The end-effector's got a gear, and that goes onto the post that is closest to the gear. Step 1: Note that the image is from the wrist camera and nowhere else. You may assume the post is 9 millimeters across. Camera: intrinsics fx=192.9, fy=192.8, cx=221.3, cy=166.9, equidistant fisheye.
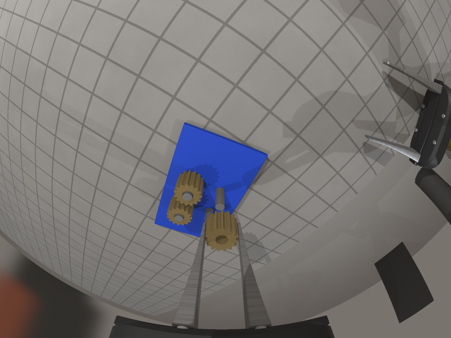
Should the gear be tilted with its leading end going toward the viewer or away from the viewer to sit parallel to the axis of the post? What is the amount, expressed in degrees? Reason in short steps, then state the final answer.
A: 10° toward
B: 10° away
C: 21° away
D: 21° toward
Leading end at [221, 222]
20 mm back along its center line: [221, 237]
If it were straight, that would be at [221, 240]
The difference has a component of 2.5 px toward the viewer
At about 0.73 px/mm, that's 2.5 / 0.73 = 3.4 mm
Its tail end leans asin(3.4 / 20) = 10° that way, so its leading end points away from the viewer
Final answer: A
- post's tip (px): [219, 207]
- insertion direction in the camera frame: [0.00, -0.53, 0.85]
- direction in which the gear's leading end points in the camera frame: [0.00, -0.38, 0.93]
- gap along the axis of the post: 19.3 mm
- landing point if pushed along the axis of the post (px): [221, 207]
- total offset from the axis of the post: 1.8 mm
